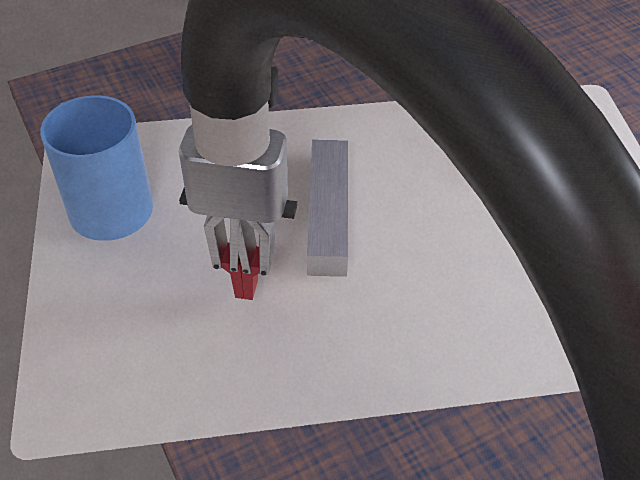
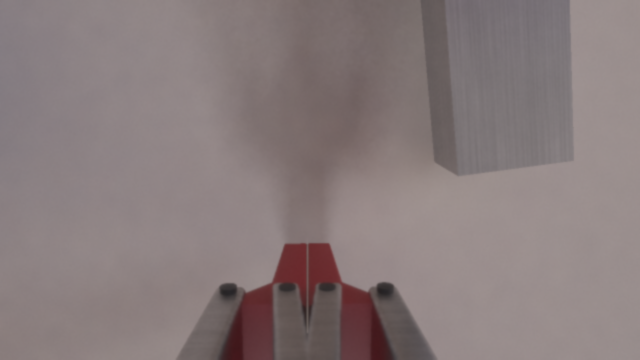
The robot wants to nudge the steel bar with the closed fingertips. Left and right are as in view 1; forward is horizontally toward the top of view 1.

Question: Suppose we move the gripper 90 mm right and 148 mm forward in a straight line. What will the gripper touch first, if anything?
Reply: The steel bar
